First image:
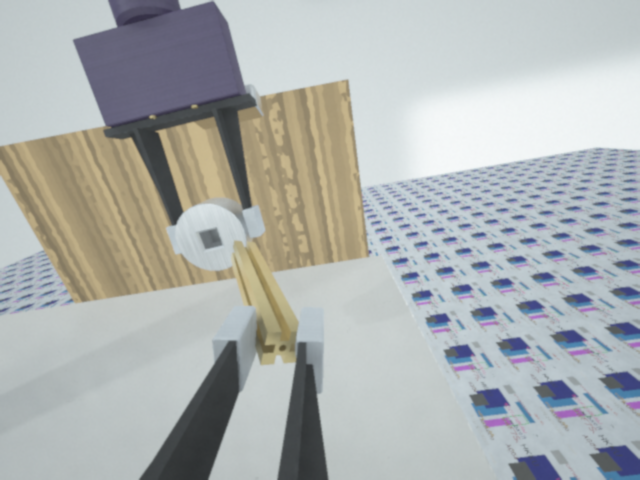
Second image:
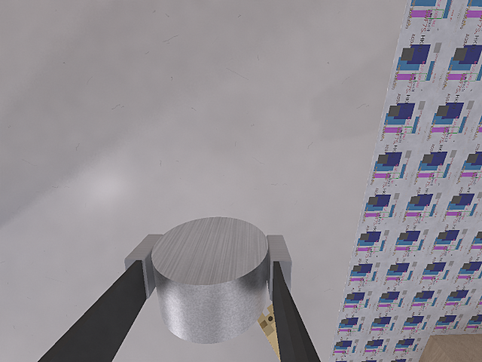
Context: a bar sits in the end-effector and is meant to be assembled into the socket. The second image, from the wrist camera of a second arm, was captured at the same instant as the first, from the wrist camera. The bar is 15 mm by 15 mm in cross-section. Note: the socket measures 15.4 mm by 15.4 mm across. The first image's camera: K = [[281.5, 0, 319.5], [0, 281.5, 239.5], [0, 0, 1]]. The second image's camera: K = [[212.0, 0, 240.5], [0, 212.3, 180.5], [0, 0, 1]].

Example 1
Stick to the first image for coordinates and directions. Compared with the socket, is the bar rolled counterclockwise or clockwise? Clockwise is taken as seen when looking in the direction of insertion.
clockwise

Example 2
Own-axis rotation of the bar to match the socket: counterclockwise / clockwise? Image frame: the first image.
counterclockwise

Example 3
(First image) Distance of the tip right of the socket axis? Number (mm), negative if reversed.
34.4

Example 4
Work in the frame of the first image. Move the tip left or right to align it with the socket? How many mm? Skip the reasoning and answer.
left, 34.4 mm

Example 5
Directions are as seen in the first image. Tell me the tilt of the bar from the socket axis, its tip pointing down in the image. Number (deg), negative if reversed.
-2

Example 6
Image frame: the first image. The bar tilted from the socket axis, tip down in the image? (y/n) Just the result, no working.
no

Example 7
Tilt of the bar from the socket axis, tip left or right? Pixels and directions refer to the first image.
left

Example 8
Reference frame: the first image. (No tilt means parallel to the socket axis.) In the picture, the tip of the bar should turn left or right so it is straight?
right

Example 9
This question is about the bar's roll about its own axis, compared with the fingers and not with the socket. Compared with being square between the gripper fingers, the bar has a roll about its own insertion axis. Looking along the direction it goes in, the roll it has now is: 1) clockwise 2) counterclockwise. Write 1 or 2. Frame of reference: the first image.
1

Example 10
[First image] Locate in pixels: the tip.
(242, 250)

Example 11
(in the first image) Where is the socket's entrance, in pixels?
(210, 239)

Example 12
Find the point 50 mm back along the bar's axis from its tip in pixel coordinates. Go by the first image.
(255, 281)

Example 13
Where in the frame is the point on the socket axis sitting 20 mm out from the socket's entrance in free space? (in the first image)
(200, 248)

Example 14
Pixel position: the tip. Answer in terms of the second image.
(270, 318)

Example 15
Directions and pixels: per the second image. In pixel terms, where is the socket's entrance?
(213, 290)

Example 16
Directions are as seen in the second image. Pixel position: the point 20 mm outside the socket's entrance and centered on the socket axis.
(215, 317)

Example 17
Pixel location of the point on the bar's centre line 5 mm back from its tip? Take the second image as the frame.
(272, 323)

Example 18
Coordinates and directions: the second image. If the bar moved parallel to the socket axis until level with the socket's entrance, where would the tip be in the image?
(271, 282)

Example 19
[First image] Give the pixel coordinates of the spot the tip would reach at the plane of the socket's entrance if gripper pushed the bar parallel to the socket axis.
(251, 238)
